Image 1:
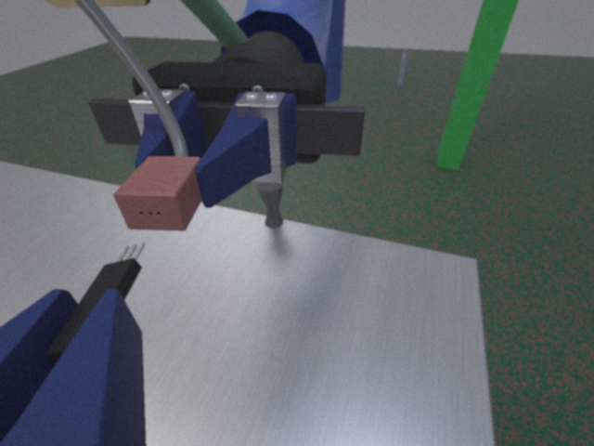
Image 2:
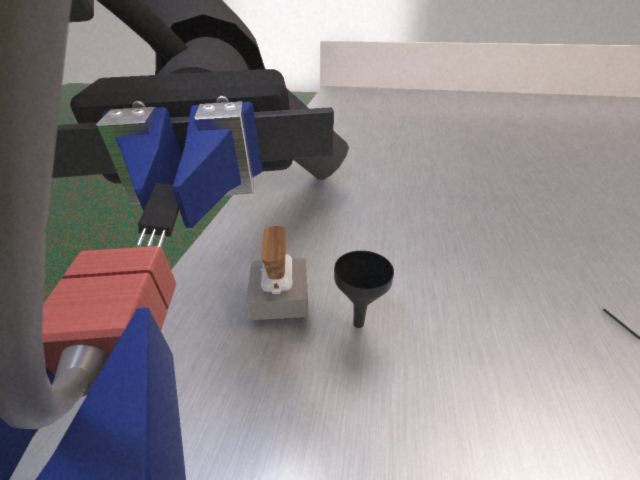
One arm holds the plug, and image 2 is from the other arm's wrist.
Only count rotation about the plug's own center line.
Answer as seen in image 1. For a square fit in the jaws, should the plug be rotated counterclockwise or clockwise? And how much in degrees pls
16° clockwise
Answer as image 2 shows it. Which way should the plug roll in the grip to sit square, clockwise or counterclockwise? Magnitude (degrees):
16° counterclockwise
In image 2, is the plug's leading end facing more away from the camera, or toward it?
Toward
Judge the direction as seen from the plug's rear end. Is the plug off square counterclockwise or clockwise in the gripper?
Counterclockwise
